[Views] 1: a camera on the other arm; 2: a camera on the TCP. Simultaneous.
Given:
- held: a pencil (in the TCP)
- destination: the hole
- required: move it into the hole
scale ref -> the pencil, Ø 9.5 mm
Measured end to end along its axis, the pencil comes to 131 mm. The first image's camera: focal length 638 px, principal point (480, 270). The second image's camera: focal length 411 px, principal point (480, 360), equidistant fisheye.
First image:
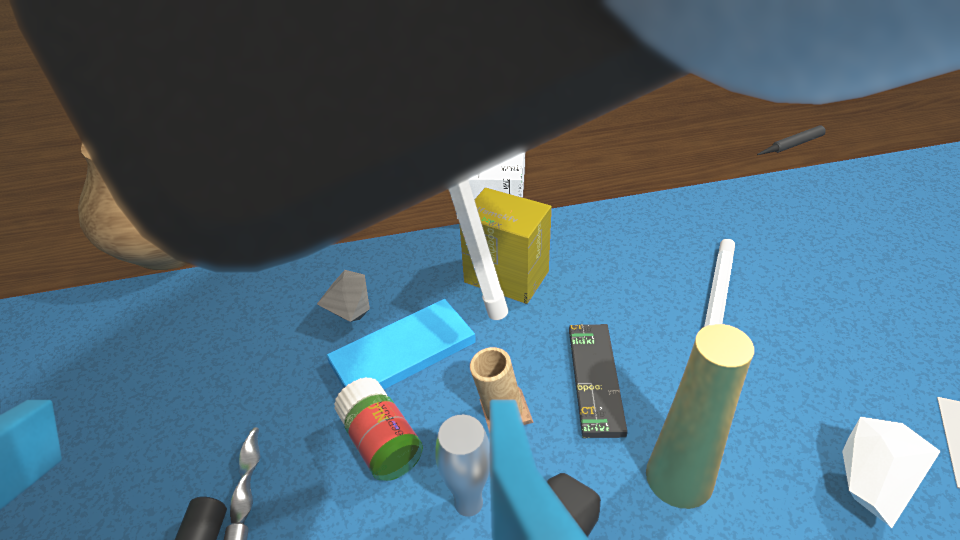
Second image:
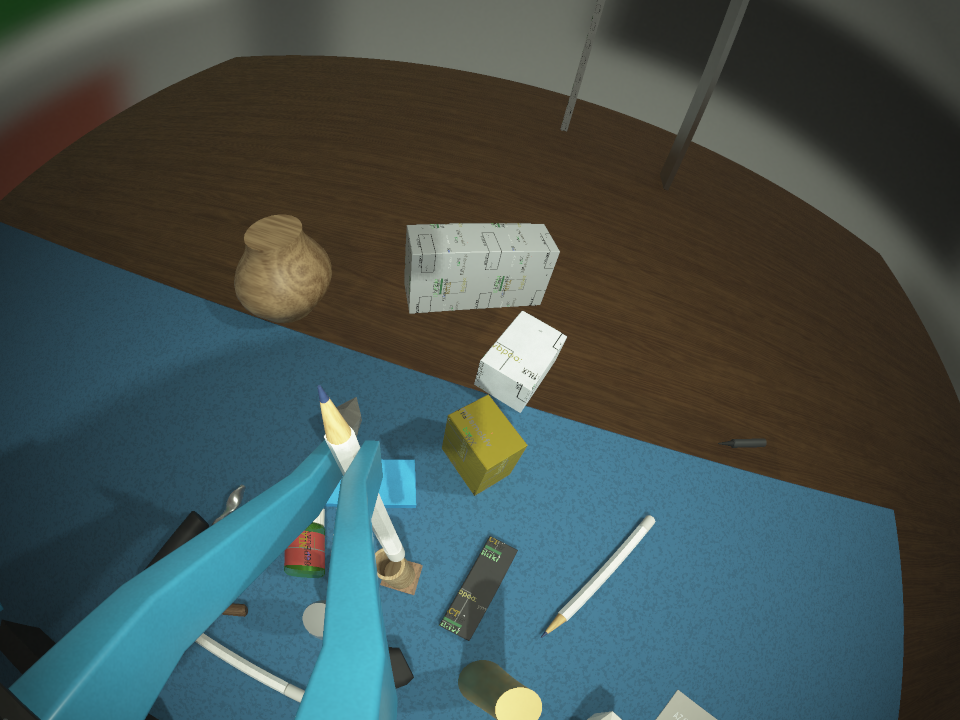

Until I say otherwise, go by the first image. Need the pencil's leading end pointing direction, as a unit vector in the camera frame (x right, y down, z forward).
[0.24, 0.76, 0.61]
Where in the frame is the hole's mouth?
(490, 363)
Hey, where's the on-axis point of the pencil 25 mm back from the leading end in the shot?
(486, 273)
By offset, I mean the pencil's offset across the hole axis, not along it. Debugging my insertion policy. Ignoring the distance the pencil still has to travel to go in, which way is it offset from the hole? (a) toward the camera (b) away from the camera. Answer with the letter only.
b
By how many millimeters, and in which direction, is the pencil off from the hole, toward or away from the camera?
3.0 mm away from the camera
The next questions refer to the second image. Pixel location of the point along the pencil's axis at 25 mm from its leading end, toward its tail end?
(387, 537)
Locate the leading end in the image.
(396, 554)
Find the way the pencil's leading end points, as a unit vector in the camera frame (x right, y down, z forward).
[-0.01, 0.72, 0.70]
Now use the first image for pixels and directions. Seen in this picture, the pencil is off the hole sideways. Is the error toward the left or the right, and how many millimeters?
Toward the right, 10.5 mm
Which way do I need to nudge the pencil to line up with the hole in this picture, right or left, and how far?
Left, 10.5 mm
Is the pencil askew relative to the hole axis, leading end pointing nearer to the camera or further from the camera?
nearer
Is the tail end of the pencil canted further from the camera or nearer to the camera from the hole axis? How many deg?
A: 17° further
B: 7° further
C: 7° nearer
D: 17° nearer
B
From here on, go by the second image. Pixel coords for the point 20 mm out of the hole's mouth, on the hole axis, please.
(380, 556)
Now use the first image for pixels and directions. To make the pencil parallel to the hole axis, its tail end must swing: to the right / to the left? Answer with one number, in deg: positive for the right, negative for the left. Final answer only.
1
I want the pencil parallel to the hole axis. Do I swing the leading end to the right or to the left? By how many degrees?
1° left
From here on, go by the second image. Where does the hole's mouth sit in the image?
(387, 563)
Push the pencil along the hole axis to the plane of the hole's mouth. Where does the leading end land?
(405, 564)
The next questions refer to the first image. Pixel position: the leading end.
(498, 314)
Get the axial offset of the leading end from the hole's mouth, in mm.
30.1
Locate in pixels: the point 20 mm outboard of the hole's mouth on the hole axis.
(482, 338)
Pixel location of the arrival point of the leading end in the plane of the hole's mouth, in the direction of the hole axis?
(509, 353)
